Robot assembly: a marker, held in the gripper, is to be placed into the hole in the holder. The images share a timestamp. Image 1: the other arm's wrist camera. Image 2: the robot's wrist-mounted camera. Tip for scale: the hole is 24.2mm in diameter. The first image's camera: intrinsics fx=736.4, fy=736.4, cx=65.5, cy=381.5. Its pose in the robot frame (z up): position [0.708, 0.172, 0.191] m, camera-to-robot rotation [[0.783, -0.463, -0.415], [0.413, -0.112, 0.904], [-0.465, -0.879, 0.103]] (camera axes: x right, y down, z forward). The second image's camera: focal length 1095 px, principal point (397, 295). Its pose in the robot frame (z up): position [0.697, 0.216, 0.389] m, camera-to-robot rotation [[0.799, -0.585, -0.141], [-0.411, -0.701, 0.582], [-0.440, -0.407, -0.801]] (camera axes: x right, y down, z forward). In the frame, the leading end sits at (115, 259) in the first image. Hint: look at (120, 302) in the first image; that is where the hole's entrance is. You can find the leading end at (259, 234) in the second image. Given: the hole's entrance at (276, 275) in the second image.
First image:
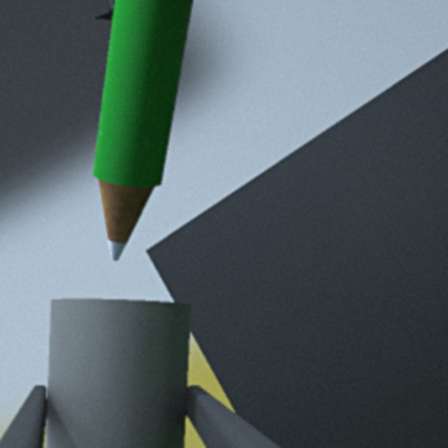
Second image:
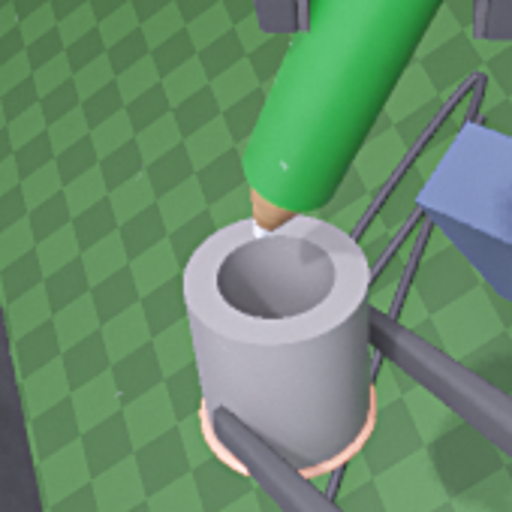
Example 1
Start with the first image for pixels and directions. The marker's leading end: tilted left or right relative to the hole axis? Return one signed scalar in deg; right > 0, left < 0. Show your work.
Leading end at (115, 259)
50 mm back along its center line: (145, 58)
If it were straight, that would be at (122, 69)
The difference has a component of 21.5 px right
At about 4.0 px/mm, that's 21.5 / 4.0 = 5.4 mm
Its back end leans asin(5.4 / 50) = 6° that way, so its leading end points left
=> -6
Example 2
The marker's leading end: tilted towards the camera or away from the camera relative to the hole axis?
Away
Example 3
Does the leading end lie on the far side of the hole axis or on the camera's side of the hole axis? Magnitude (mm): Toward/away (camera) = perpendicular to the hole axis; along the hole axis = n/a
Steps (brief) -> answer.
The first image: leading end at (115, 259), hole at (120, 302)
The second image: leading end at (259, 234), hole at (276, 275)
Let g be the gap along the axis, d the offset away from the first image's camera, and s the offset to the right in the first image
s ≈ -2.0 mm
In the first image it looks 11.4 mm out along the axis: 1.0 g - 0.05 d = 11.4
In the second image it looks 8.3 mm out along the axis: 0.71 g + 0.56 d + 0.42 s = 8.3
Solving: g = 11.5 mm, d = 1.8 mm
=> 1.8 mm to the far side
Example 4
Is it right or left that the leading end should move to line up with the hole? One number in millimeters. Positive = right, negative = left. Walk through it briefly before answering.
Leading end at (115, 259), hole at (120, 302)
Gap along the axis ≈ 11.5 mm
Pushed straight in, it lands at (113, 302)
Its miss has a component of 7.3 px left
Scale that way ≈ 3.73 px/mm
Offset = 7.3 / 3.73 = 2.0 mm
=> 2.0
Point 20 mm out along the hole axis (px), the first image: (123, 227)
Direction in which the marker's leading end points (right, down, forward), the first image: [-0.11, 0.88, 0.46]
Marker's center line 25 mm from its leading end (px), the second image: (296, 159)
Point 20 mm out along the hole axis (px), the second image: (269, 200)
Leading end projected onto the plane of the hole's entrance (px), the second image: (264, 276)
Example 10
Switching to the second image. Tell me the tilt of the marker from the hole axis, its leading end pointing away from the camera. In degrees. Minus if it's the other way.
16
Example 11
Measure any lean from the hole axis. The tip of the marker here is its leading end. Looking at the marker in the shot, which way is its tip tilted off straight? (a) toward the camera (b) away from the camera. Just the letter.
b
